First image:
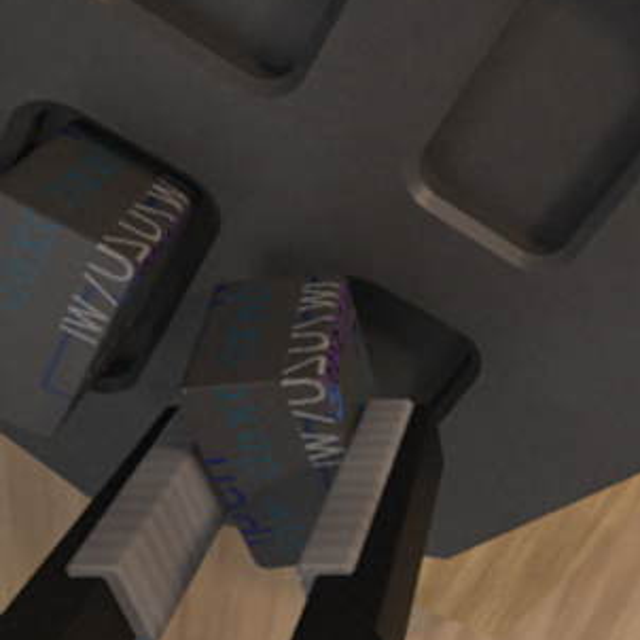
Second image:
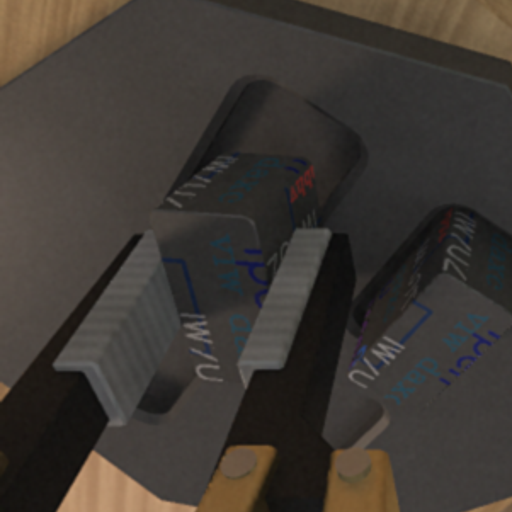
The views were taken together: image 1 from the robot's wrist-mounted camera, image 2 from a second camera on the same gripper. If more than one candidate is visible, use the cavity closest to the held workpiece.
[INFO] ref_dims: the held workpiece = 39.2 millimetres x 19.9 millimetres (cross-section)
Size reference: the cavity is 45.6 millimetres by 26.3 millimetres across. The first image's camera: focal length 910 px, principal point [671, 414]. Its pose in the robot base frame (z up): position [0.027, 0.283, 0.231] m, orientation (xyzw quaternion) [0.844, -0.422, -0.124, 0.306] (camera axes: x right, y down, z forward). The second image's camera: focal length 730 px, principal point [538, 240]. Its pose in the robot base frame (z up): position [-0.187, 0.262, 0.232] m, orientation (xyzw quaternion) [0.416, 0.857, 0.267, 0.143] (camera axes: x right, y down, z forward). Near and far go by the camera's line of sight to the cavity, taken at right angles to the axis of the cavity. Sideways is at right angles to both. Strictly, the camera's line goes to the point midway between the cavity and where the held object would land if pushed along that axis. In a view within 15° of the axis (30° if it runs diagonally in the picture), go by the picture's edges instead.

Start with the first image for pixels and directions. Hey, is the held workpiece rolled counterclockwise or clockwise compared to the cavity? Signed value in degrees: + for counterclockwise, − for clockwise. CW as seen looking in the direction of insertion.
+39
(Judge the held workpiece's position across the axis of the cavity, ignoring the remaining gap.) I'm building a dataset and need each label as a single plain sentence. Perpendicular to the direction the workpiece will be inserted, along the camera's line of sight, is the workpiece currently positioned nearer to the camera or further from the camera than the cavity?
It is positioned nearer to the camera.
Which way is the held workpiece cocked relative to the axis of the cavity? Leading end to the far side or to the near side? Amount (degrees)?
near side, 1°
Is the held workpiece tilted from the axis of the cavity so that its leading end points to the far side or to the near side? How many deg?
near side, 1°
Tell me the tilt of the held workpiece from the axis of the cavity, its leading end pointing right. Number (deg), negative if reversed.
-8
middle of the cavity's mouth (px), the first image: [351, 402]
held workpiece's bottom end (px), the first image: [310, 372]
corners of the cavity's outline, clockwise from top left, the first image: [341, 274], [481, 354], [359, 506], [228, 446]
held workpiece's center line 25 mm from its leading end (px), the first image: [288, 479]
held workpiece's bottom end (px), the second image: [281, 236]
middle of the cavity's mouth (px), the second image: [260, 187]
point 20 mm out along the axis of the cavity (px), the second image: [225, 241]
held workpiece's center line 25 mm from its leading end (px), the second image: [224, 302]
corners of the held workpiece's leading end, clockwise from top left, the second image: [218, 150], [311, 156], [337, 313], [255, 305]
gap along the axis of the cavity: 4.2 mm
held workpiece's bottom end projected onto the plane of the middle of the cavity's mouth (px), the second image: [287, 225]
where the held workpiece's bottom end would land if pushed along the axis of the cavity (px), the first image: [317, 358]
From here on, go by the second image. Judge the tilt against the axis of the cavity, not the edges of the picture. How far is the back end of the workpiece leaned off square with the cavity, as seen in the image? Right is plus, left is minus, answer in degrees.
-8°
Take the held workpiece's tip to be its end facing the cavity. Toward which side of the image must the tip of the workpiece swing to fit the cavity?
Left
